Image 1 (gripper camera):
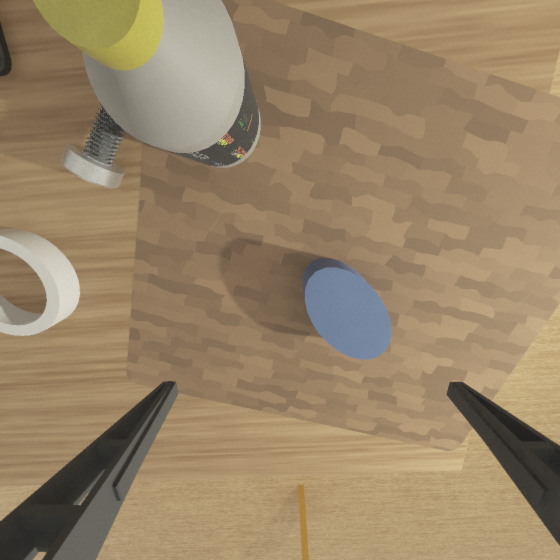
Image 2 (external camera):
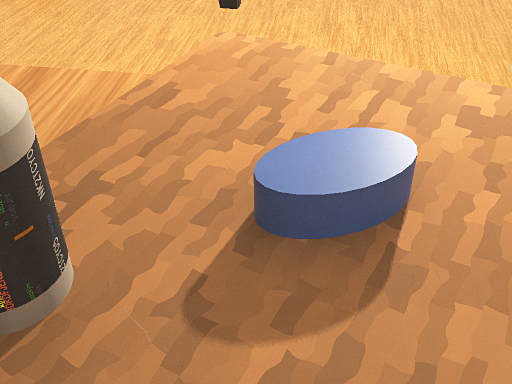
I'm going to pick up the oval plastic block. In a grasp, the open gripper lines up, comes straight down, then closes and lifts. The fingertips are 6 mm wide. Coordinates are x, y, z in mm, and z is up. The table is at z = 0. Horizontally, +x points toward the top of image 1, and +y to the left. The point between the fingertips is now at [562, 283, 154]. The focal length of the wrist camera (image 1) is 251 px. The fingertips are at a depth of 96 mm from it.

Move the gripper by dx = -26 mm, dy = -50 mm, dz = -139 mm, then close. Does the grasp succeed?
Yes
